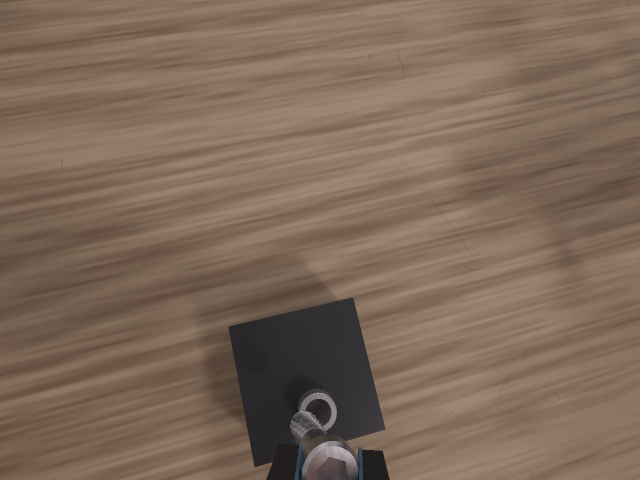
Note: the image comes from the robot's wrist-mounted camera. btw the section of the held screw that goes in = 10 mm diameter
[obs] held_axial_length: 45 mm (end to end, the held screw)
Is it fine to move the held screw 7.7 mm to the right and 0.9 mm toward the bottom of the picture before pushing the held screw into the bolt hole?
No. Swing the held screw's tail end 6° to the left, pivoting on its tip. Then make that move, and slide it straight in.
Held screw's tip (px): (303, 424)
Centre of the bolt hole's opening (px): (318, 412)
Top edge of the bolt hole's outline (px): (318, 398)
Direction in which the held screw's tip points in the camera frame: [-0.20, 0.17, 0.96]

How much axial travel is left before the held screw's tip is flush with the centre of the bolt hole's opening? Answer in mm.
Can't tell exactly when looking along the axis: about 7 to 26 mm. A side view would help.
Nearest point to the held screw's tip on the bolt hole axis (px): (324, 426)
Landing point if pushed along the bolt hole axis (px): (300, 410)
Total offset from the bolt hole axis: 7.7 mm
